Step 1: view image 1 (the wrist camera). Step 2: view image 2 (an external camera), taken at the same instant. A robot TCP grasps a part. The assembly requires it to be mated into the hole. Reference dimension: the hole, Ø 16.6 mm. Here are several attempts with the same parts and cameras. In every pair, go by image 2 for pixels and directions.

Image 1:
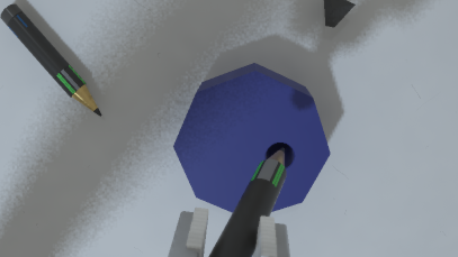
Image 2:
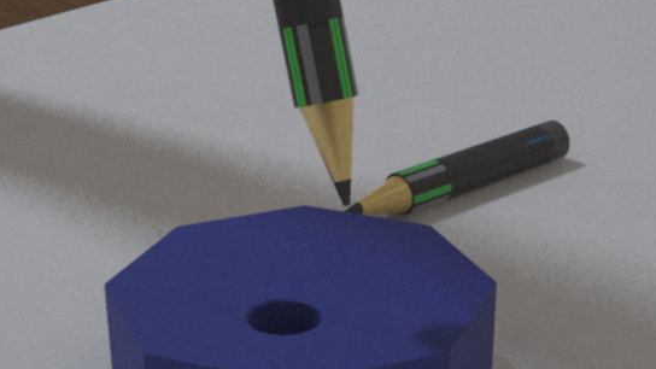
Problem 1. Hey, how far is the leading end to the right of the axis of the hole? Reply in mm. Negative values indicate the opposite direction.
+14
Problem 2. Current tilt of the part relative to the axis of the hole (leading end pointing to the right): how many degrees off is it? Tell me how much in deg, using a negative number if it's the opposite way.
+10
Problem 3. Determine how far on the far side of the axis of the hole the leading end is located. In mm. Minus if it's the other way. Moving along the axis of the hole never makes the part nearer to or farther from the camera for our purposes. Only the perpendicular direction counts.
+1
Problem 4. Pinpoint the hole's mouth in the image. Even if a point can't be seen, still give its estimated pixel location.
(284, 316)

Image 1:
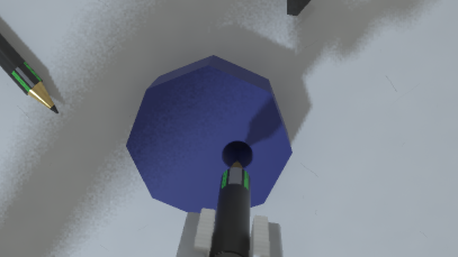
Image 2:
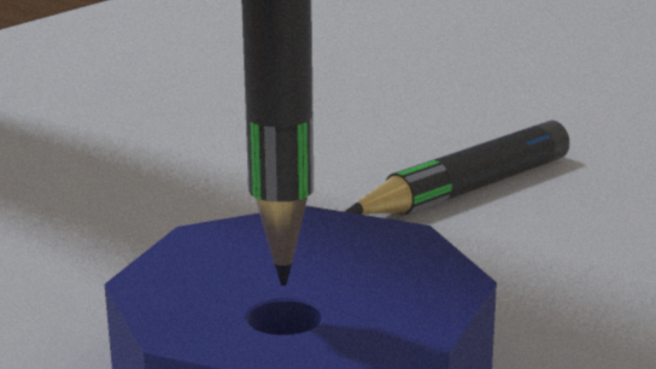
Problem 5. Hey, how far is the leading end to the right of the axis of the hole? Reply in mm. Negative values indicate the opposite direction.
0
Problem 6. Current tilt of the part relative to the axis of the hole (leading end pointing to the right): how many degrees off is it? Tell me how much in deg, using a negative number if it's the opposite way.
0
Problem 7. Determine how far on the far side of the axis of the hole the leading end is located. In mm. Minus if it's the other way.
0
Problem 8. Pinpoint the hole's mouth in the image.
(284, 316)

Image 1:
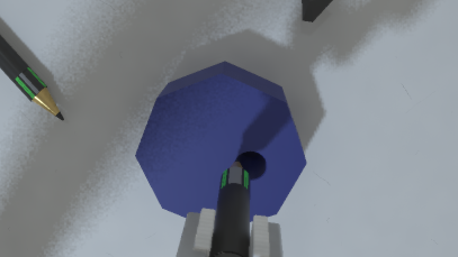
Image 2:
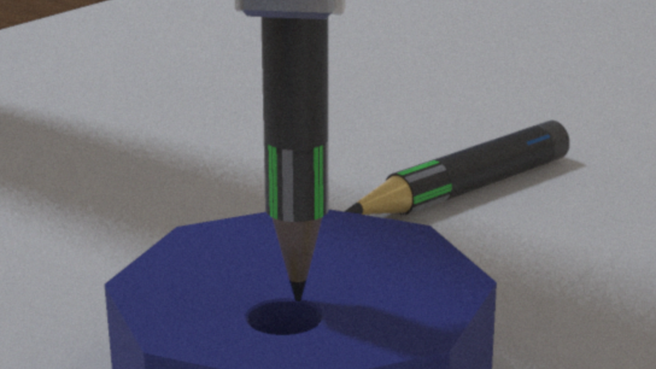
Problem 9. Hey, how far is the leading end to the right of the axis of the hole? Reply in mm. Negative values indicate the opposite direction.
+3
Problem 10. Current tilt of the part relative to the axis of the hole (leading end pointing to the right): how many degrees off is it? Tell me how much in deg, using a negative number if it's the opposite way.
0
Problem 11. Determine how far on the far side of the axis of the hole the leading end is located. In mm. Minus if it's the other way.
+7
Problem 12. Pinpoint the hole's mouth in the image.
(284, 316)

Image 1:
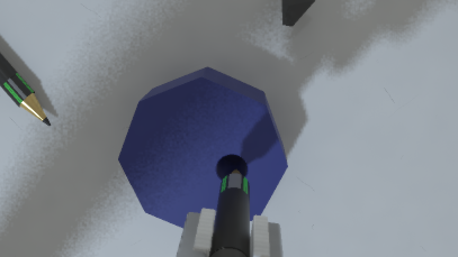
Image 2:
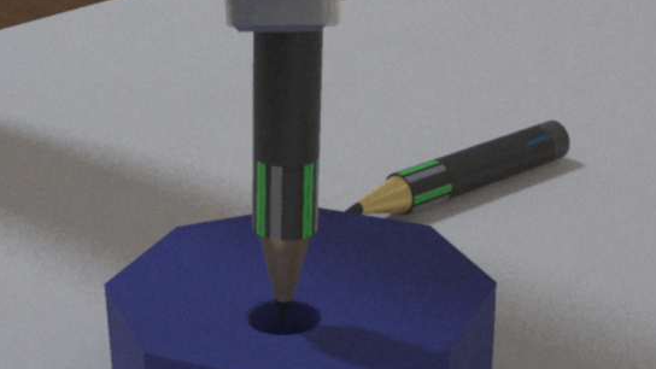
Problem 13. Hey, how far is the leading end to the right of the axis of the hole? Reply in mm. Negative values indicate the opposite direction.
0
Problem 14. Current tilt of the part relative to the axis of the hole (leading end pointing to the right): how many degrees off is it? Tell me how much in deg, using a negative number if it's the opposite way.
-2
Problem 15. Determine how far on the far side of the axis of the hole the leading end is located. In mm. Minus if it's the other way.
-2
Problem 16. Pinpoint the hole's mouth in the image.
(284, 316)
